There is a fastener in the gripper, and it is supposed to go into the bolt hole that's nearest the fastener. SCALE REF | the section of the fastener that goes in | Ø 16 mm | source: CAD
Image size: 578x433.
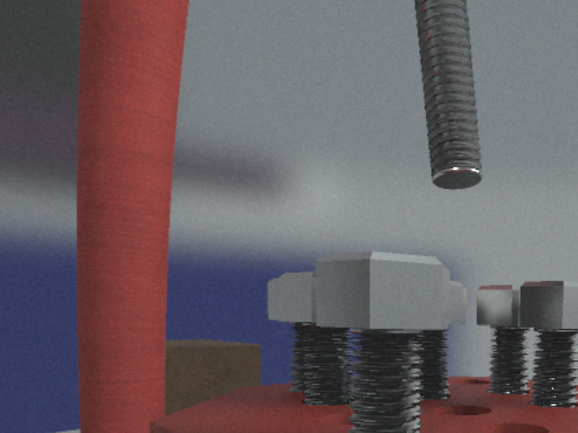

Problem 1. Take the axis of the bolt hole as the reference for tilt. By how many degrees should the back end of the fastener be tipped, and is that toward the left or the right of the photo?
7°, toward the right.

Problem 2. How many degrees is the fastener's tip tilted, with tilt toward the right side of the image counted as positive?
7°

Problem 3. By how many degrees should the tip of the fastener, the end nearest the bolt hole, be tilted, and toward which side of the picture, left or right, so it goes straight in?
7° to the left

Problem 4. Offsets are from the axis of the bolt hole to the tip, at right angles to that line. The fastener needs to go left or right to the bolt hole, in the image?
Right

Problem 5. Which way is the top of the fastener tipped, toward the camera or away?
away

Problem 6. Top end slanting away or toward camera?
away

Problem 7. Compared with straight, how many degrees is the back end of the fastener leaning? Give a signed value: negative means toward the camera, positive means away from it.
+6°

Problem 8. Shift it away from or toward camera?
Toward
